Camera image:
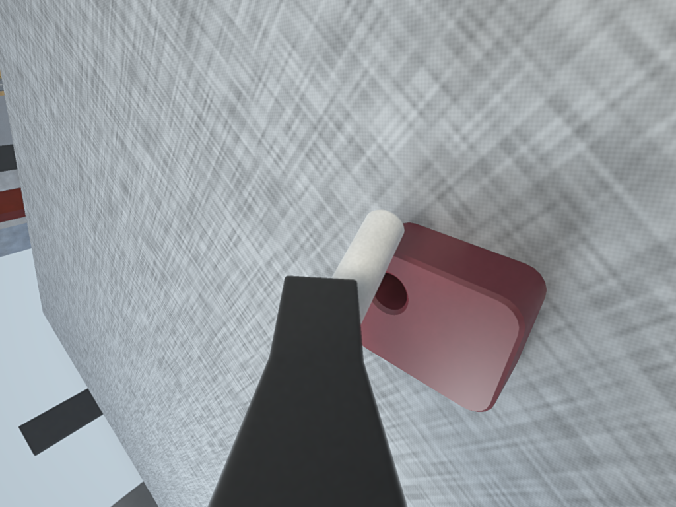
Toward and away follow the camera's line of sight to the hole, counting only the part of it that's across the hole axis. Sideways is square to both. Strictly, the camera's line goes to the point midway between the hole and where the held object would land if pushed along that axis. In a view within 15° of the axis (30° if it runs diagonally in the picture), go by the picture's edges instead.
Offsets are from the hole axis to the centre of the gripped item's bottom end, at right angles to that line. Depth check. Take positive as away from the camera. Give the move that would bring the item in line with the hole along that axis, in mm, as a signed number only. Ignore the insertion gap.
+21
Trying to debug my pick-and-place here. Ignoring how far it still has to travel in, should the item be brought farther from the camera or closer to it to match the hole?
Farther
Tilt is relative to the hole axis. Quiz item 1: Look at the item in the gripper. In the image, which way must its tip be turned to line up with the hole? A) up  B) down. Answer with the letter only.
B
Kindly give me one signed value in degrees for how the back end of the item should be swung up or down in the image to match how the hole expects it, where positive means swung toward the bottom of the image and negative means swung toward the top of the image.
-24°
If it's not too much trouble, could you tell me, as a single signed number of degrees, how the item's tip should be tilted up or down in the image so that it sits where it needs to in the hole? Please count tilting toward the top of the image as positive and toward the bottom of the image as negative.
-24°
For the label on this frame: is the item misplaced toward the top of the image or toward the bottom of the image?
Top
